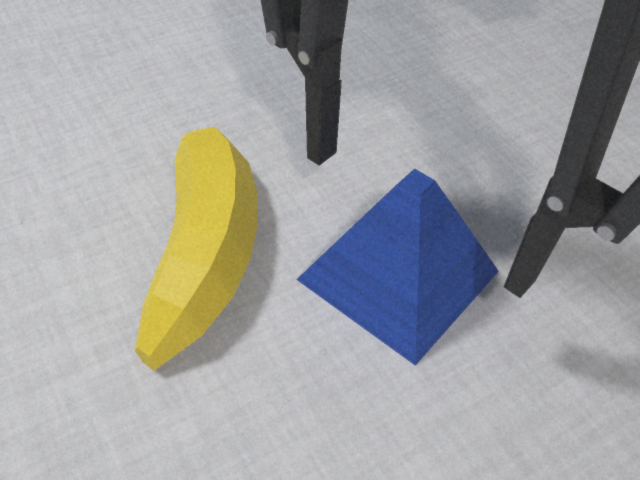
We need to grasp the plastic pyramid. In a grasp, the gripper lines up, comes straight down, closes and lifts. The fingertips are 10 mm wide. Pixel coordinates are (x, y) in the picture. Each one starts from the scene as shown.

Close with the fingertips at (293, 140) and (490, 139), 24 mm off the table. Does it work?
No

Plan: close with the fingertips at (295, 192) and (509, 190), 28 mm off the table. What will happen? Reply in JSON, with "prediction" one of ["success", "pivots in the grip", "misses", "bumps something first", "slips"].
{"prediction": "slips"}
